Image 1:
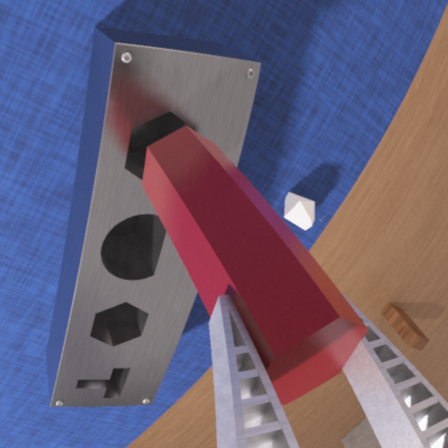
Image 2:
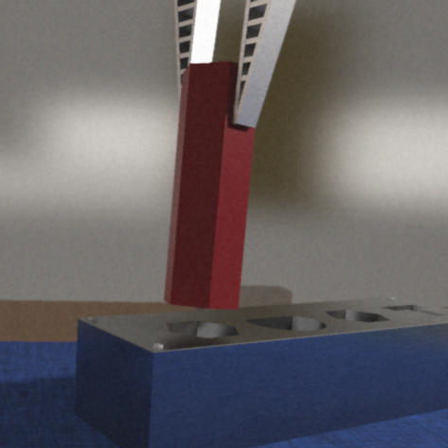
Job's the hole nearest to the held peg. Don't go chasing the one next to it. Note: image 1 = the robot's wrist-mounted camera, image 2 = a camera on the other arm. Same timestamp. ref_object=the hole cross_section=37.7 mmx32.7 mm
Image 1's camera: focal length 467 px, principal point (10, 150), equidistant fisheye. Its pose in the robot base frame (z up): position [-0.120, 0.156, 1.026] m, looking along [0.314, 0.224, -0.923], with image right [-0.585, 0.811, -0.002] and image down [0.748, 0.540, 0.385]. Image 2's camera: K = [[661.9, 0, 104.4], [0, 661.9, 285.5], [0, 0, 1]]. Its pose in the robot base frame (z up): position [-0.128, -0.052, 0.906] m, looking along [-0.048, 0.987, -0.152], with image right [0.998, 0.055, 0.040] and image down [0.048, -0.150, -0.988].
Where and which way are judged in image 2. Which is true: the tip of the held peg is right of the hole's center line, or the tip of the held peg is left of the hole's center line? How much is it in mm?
1.7 mm left

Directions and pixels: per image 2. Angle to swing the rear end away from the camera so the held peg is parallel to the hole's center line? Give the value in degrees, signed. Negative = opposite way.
-5

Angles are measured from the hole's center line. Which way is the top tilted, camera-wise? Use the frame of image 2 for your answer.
Away from the camera.

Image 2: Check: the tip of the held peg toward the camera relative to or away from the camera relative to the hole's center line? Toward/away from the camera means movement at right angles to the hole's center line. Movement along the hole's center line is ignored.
away

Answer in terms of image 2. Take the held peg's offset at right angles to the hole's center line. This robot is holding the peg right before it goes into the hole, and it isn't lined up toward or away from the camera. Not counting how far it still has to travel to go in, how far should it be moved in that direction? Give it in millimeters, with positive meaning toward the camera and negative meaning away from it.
+4.7 mm

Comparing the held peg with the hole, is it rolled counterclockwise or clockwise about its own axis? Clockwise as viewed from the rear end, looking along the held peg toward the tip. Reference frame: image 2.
counterclockwise

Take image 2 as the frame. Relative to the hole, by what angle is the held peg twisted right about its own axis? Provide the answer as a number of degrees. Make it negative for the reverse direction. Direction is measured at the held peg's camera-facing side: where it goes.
5
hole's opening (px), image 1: (162, 151)
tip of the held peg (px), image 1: (179, 164)
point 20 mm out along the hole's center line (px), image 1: (176, 170)
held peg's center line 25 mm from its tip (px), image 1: (201, 195)
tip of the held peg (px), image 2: (200, 304)
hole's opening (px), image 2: (202, 328)
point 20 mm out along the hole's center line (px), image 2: (204, 287)
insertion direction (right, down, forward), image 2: [-0.04, 0.99, 0.15]
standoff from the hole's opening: 10.7 mm
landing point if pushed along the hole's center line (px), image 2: (198, 326)
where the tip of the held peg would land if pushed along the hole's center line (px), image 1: (171, 155)
